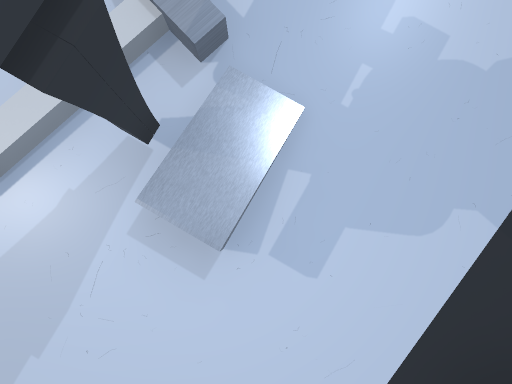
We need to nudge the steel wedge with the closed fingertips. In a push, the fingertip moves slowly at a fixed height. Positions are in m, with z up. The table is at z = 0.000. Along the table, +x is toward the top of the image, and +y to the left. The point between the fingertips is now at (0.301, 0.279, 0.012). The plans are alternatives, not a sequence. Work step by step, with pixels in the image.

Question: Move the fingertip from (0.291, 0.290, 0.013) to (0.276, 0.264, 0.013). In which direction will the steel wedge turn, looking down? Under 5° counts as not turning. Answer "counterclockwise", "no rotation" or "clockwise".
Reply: Center of mass: (215, 171)
Path: (119, 147) to (170, 177)
Looking along the push, its line passes 0.014 m right of the center of mass.
Pushing on the right turns it counterclockwise.
Answer: counterclockwise

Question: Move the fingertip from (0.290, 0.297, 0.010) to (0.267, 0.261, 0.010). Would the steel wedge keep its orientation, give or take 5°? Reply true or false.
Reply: Center of mass: (215, 171)
Path: (107, 150) to (177, 195)
Looking along the push, its line passes 0.021 m right of the center of mass.
Pushing on the right turns it counterclockwise.
Answer: false

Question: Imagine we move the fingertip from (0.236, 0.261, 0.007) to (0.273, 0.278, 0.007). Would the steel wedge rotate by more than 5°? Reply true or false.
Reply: Center of mass: (215, 171)
Path: (177, 259) to (145, 183)
Looking along the push, its line passes 0.035 m left of the center of mass.
Pushing on the left turns it clockwise.
Answer: true

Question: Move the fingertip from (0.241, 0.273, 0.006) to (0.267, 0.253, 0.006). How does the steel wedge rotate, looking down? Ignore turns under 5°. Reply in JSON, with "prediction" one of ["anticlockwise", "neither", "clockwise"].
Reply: Center of mass: (215, 171)
Path: (154, 248) to (193, 197)
The line of the push goes through the center of mass.
That leaves almost no lever to turn it.
Answer: {"prediction": "neither"}

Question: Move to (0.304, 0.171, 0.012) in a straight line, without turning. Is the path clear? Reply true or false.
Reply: Path of the gripper's tip: (141, 128) to (357, 120)
Height above the table: 0.012 m to 0.012 m
After 0.013 m, a finger hits the steel wedge at (174, 143).
Answer: false

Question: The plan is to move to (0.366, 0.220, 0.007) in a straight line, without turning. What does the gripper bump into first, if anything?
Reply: Path of the gripper's tip: (141, 128) to (259, 10)
Height above the table: 0.012 m to 0.007 m
After 0.043 m, a finger hits the hammer at (194, 43).
Answer: The hammer
